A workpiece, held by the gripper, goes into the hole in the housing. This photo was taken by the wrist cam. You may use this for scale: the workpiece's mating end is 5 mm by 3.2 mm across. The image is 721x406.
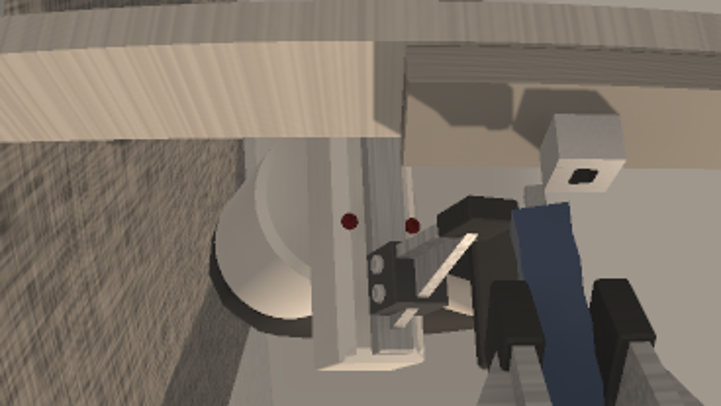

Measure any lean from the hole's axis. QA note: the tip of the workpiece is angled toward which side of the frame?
Left
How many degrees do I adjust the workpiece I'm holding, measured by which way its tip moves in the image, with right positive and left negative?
5.4°
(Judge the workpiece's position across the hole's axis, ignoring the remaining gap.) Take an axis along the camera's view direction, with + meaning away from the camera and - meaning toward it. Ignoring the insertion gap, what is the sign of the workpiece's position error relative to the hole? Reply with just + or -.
+
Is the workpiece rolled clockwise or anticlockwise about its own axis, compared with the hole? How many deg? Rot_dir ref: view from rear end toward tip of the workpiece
Unclear from this view: probably between 11.0° clockwise and 20.0° anticlockwise. A closer look or another angle would help.
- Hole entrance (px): [583, 176]
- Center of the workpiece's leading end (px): [533, 190]
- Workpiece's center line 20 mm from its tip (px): [554, 307]
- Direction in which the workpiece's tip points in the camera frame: [-0.10, -0.92, 0.38]
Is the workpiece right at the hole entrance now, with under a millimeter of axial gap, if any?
Yes
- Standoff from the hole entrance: 0.3 mm
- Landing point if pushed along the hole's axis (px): [532, 188]
